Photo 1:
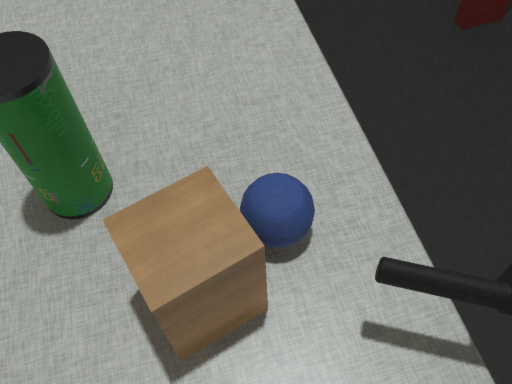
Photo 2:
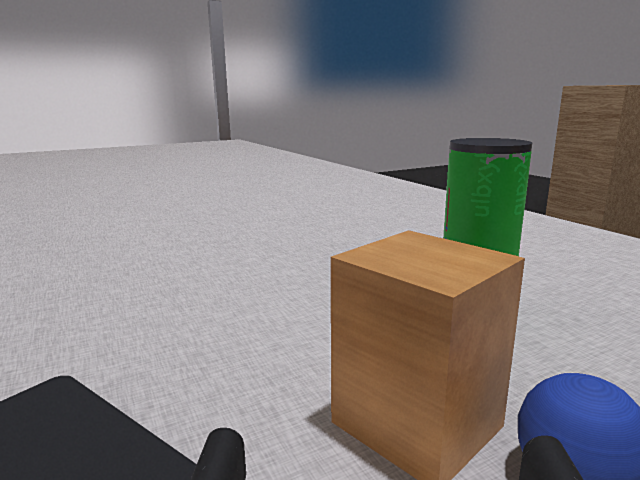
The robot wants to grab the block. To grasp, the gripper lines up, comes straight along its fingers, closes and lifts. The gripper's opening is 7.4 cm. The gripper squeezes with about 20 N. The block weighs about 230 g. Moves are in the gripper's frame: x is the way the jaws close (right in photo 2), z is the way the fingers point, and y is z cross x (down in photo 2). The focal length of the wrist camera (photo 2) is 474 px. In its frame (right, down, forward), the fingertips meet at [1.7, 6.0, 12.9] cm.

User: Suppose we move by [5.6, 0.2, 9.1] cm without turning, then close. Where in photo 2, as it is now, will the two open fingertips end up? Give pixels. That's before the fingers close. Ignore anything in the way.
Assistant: [407, 316] and [574, 318]

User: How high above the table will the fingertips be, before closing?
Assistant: 7.0 cm

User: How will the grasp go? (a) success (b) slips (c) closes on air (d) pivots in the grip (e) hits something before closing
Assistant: e
